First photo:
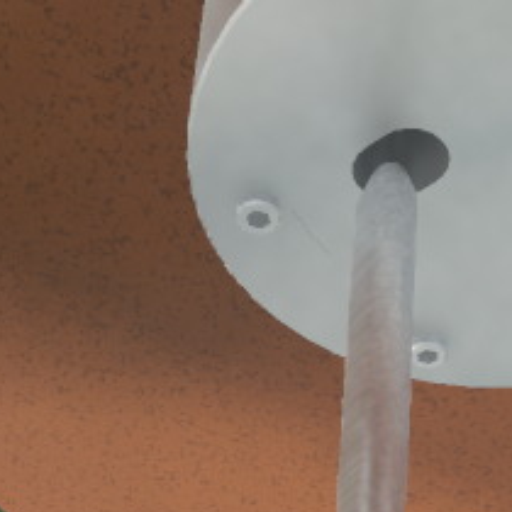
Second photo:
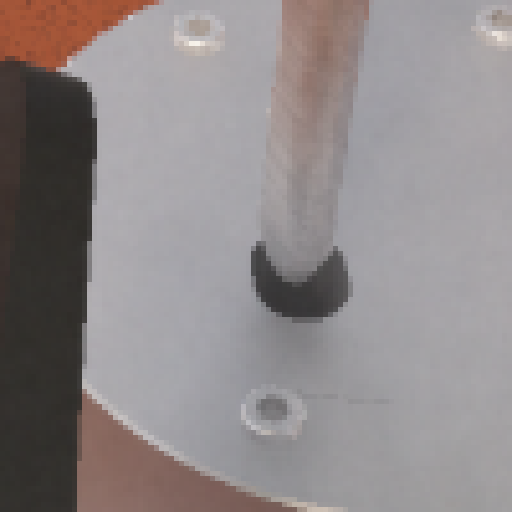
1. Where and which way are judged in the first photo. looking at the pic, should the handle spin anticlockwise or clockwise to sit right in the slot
clockwise
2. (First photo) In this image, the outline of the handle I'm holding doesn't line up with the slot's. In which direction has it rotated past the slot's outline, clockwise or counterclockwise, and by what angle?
Counterclockwise, 19°.
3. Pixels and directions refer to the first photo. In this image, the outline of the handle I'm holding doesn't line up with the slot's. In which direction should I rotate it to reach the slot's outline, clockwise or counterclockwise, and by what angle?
Clockwise, 19°.
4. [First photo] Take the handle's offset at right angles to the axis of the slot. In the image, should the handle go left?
No
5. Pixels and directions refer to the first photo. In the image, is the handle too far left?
Yes
